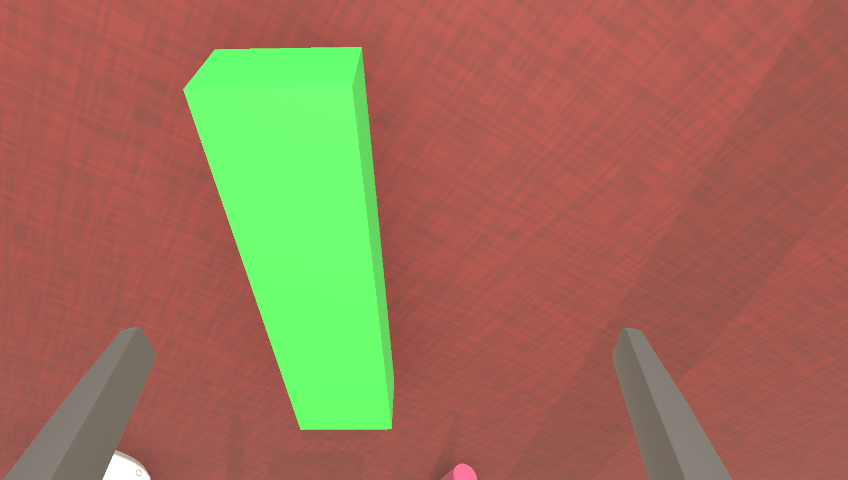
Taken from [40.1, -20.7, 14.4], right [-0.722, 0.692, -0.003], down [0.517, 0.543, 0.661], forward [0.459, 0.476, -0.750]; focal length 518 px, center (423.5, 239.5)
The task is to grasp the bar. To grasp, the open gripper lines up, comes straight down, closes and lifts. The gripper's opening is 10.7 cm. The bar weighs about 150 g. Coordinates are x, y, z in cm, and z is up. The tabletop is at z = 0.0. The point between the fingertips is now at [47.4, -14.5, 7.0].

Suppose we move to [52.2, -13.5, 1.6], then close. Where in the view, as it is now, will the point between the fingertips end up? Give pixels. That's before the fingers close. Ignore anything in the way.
[321, 289]

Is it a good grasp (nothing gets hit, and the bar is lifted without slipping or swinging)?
Yes
